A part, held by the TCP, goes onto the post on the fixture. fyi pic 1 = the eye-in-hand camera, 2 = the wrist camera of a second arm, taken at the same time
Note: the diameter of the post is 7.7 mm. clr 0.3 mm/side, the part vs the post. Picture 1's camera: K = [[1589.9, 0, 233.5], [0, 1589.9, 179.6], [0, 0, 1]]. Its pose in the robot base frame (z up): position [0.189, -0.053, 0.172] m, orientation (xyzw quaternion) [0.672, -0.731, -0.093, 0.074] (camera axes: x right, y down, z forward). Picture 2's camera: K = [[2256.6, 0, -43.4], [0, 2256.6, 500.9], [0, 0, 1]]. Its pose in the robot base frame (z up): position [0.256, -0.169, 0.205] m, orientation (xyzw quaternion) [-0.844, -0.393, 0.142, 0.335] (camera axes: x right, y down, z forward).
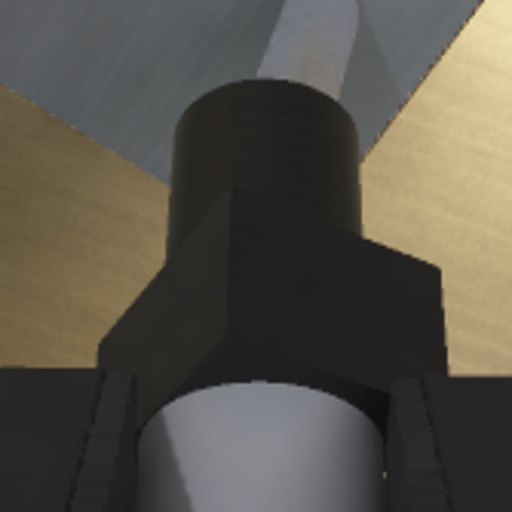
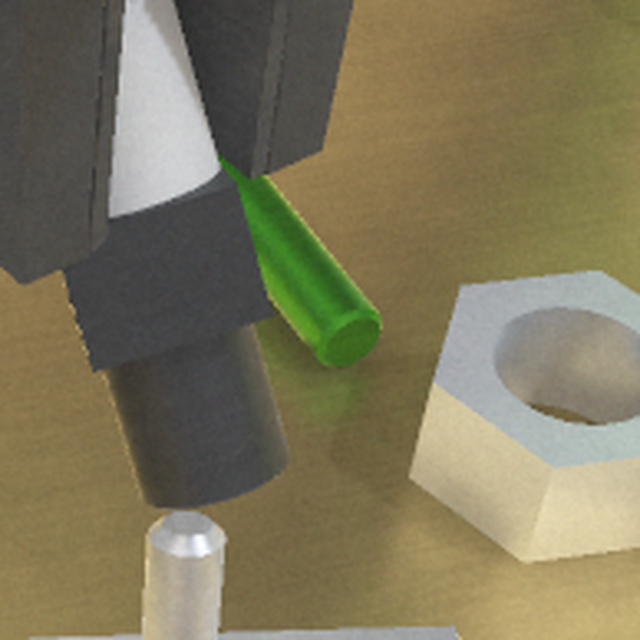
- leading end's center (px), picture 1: x=266, y=142
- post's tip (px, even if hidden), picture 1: x=277, y=146
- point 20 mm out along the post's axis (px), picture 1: x=236, y=267
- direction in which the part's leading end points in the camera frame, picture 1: [0.03, -0.74, 0.67]
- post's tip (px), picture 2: x=187, y=523
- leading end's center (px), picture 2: x=216, y=478
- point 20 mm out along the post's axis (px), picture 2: x=199, y=340
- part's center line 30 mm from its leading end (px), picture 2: x=128, y=179
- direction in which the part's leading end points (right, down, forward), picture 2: [0.30, 0.91, 0.30]
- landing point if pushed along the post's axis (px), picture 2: x=211, y=540
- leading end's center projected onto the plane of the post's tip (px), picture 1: x=279, y=105

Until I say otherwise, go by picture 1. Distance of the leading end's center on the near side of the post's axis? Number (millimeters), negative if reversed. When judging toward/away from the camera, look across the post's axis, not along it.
3.6

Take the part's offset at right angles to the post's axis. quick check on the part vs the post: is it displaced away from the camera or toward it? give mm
toward the camera, 3.6 mm

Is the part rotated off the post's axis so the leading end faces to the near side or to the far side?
near side

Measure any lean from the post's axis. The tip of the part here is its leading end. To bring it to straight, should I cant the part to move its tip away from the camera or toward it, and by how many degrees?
Tip away from the camera, 17°

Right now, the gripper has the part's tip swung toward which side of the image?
Left

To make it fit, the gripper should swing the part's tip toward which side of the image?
Right
